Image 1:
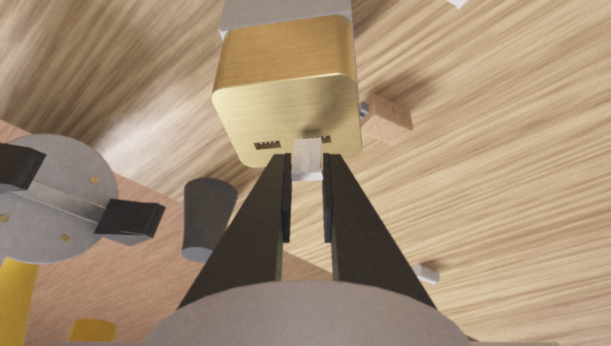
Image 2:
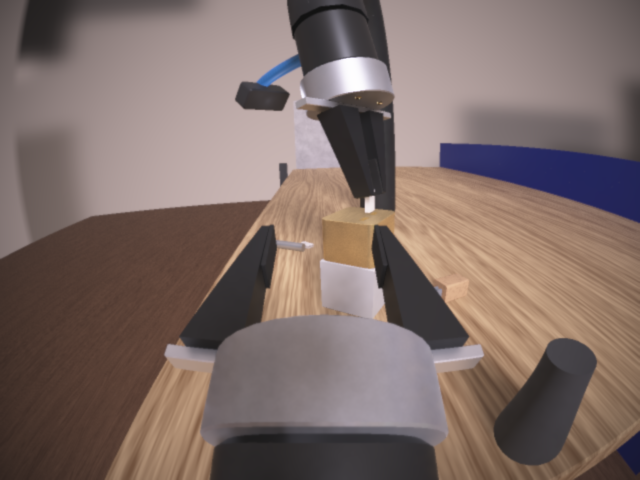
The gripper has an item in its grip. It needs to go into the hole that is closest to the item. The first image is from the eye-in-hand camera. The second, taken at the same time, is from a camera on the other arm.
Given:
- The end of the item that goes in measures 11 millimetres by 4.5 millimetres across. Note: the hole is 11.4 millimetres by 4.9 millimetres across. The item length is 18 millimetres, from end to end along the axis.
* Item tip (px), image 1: (308, 141)
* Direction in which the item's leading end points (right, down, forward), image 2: [0.06, 0.94, 0.33]
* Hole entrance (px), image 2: (374, 213)
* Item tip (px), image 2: (369, 211)
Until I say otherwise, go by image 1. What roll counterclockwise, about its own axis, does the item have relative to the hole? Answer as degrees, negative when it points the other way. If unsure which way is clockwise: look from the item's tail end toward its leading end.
-1
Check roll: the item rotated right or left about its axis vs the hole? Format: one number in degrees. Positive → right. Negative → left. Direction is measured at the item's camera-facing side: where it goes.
1
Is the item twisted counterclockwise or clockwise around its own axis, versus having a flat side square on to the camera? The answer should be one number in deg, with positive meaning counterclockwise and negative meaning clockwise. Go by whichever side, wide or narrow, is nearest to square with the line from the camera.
11
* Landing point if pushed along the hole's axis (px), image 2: (369, 214)
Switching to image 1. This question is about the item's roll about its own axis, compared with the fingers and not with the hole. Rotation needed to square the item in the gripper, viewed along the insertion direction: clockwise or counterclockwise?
Clockwise
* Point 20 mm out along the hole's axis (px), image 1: (317, 178)
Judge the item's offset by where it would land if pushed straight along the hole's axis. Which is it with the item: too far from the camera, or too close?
Too close to the camera, 2.0 mm.
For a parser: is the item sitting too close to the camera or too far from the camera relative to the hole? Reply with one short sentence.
It is too close to the camera.
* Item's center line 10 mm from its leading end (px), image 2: (369, 200)
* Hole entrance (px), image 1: (317, 140)
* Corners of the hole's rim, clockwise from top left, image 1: (303, 137), (330, 135), (331, 142), (305, 145)
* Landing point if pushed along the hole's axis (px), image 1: (308, 137)
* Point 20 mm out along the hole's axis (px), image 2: (374, 191)
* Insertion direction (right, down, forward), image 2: [0.04, 0.95, 0.30]
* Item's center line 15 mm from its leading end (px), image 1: (306, 170)
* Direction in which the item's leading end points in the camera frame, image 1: [0.05, -0.80, 0.60]
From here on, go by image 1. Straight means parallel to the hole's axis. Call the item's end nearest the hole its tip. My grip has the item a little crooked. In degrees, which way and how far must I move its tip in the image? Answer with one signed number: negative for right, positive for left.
2°
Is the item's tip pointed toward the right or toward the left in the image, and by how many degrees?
Toward the right, 2°
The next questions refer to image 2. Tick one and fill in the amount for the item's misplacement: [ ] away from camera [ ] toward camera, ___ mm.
Toward camera, 2.1 mm
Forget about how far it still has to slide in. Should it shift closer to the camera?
No
